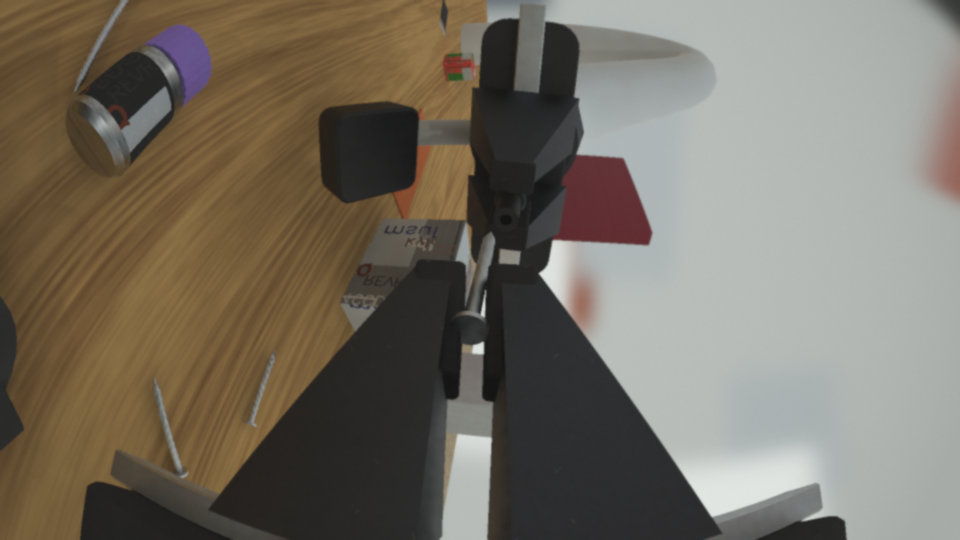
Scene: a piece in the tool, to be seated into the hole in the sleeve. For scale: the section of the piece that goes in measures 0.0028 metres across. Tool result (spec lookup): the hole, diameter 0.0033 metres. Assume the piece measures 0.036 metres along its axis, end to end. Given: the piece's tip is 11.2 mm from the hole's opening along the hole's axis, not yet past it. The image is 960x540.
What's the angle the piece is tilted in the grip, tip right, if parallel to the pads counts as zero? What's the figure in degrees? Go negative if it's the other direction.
6

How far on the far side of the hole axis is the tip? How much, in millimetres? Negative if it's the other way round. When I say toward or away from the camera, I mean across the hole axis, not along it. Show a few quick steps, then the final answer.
Tip at (490, 232), hole at (505, 219)
Gap along the axis ≈ 11.2 mm
Pushed straight in, it lands at (496, 213)
Its miss has a component of 3.5 px to the near side
Scale that way ≈ 3.37 px/mm
Offset = 3.5 / 3.37 = 1.0 mm
So: -1.0

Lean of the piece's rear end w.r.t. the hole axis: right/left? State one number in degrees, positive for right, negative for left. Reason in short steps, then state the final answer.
Tip at (490, 232)
30 mm back along its center line: (473, 307)
If it were straight, that would be at (467, 312)
The difference has a component of 4.8 px right
At about 5.87 px/mm, that's 4.8 / 5.87 = 0.8 mm
Its rear end leans asin(0.8 / 30) = 2° that way, so its tip points left
So: 2

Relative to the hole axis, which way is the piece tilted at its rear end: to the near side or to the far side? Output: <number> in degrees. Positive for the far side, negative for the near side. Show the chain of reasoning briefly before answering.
Tip at (490, 232)
30 mm back along its center line: (473, 307)
If it were straight, that would be at (467, 312)
The difference has a component of 5.8 px to the near side
At about 4.44 px/mm, that's 5.8 / 4.44 = 1.3 mm
Its rear end leans asin(1.3 / 30) = 2° that way, so its tip points to the far side
So: -2

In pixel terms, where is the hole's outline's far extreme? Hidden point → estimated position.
(504, 225)

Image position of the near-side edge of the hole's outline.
(507, 214)

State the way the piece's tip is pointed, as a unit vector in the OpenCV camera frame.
[0.10, -0.50, 0.86]

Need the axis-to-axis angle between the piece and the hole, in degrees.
3
